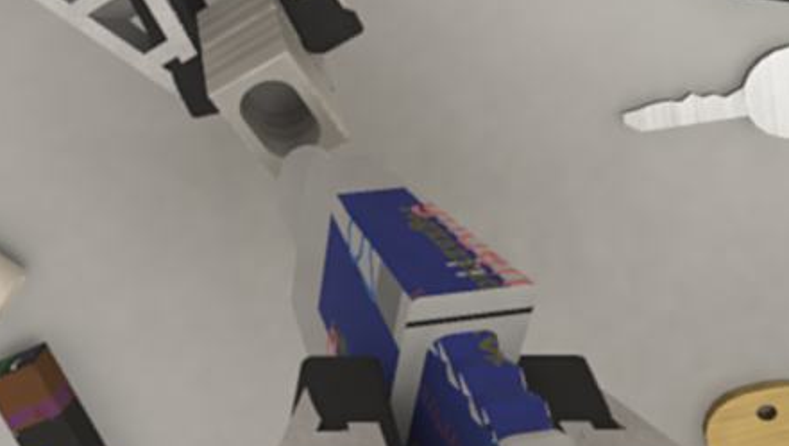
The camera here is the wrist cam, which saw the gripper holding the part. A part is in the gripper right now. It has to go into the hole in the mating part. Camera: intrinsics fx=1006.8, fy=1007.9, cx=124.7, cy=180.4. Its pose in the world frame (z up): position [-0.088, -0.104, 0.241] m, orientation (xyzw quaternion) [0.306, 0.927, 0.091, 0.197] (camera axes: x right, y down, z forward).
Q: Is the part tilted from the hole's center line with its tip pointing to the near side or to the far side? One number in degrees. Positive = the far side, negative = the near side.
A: 3

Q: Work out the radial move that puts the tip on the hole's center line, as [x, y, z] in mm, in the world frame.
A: [-0.5, -2.5, 1.4]

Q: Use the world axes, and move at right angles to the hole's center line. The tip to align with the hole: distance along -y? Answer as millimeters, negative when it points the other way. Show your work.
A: Move right ≈ -0.8 mm, along [-0.89, 0.39, -0.21]
Move to the far side ≈ -2.8 mm, along [0.45, 0.79, -0.43]
y: -0.8 × 0.39 + -2.8 × 0.79 = -2.5 mm
Answer: 2.5

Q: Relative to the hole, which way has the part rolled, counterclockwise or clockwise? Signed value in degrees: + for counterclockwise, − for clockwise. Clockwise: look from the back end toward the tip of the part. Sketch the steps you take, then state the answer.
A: Across its tip, its midline runs from (279, 186) to (324, 181)
Matched to the hole, that would run from (282, 197) to (322, 170)
So it's rolled about 36° clockwise
Answer: -36

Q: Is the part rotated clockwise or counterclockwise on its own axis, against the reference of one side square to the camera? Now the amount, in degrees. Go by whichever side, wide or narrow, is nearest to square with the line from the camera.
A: Clockwise, 30°

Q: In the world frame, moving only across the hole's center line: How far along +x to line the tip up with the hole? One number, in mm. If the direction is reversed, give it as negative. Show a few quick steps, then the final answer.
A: Move right ≈ -0.8 mm, along [-0.89, 0.39, -0.21]
Move to the far side ≈ -2.8 mm, along [0.45, 0.79, -0.43]
x: -0.8 × -0.89 + -2.8 × 0.45 = -0.5 mm
Answer: -0.5

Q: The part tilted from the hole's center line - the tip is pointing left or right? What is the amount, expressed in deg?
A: Left, 11°

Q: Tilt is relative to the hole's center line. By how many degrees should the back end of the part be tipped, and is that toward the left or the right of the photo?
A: 11°, toward the left.

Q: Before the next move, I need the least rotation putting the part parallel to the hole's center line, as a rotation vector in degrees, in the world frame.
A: [2, 10, -5]

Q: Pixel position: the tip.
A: (302, 184)

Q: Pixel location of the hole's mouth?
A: (280, 120)

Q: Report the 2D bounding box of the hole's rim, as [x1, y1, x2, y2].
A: [239, 80, 321, 157]

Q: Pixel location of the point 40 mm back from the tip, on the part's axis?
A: (429, 398)

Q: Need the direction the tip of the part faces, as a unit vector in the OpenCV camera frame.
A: [-0.18, -0.54, 0.82]

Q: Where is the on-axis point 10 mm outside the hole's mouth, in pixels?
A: (290, 164)

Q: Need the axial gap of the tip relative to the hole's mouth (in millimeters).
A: 11.2 mm

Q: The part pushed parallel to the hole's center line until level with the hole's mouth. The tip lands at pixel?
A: (290, 134)

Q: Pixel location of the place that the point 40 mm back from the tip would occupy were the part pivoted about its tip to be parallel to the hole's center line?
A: (360, 431)
